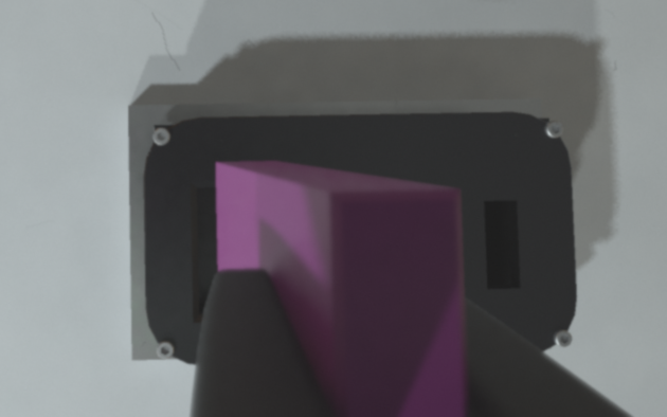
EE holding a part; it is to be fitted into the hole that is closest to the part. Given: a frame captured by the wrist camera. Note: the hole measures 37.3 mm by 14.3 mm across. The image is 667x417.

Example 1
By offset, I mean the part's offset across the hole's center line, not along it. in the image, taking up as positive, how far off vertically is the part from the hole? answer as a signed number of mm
+11.1 mm
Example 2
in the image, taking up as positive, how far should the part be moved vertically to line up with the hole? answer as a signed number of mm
-11.1 mm
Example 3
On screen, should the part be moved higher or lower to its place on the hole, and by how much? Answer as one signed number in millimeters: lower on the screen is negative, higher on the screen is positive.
-11.1 mm
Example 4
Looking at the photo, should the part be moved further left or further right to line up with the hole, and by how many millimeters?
Further right, 2.1 mm
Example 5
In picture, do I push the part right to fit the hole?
Yes
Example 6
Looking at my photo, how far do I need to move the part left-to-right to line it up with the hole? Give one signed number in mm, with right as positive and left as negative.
+2.1 mm
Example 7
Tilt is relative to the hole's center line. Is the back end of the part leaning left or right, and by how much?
Right, 2°
